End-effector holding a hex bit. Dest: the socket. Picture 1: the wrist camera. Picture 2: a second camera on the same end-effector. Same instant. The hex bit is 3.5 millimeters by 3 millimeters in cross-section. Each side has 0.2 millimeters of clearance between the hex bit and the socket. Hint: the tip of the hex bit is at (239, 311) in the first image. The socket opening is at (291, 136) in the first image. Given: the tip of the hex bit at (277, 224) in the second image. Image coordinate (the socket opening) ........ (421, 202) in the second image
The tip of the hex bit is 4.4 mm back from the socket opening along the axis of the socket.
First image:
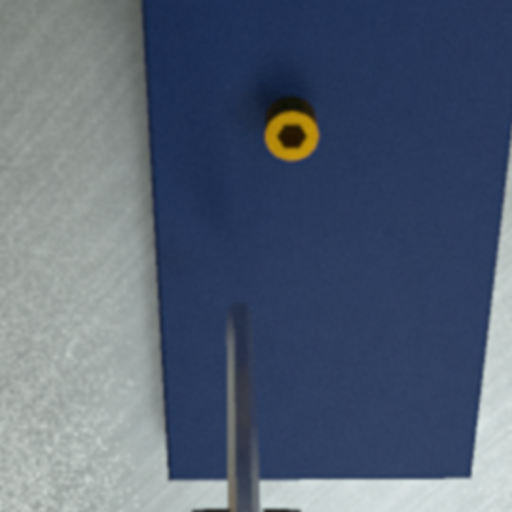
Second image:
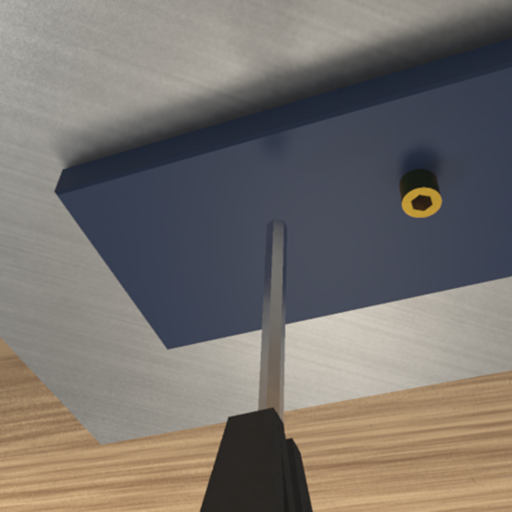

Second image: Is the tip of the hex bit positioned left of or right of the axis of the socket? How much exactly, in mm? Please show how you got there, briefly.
Tip at (277, 224), socket at (421, 202)
Gap along the axis ≈ 4.4 mm
Pushed straight in, it lands at (277, 207)
Its miss has a component of 144.0 px left
Scale that way ≈ 5.9 px/mm
Offset = 144.0 / 5.9 = 24.4 mm
So: Left, 24.4 mm

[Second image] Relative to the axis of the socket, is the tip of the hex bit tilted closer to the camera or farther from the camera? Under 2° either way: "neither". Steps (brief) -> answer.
Tip at (277, 224)
30 mm back along its center line: (272, 373)
If it were straight, that would be at (272, 370)
The difference has a component of 2.3 px farther from the camera
At about 4.49 px/mm, that's 2.3 / 4.49 = 0.5 mm
Its back end leans asin(0.5 / 30) = 1° that way, so its tip points closer to the camera
So: neither

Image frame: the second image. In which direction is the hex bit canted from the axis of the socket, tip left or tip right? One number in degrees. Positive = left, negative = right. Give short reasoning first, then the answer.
Tip at (277, 224)
30 mm back along its center line: (272, 373)
If it were straight, that would be at (272, 370)
The difference has a component of 0.6 px left
At about 7.2 px/mm, that's 0.6 / 7.2 = 0.1 mm
Its back end leans asin(0.1 / 30) = 0° that way
So: 0
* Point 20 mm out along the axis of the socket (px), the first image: (298, 213)
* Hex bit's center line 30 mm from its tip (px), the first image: (243, 464)
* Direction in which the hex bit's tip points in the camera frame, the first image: [-0.02, -0.52, 0.86]
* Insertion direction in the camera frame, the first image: [0.00, -0.51, 0.86]
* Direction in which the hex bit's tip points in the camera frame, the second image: [0.03, -0.69, 0.72]
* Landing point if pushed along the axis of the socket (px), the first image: (240, 293)

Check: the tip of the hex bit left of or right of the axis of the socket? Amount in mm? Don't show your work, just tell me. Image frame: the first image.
Left, 7.3 mm

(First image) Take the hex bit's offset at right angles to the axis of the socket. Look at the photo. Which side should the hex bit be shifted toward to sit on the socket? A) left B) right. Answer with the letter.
B
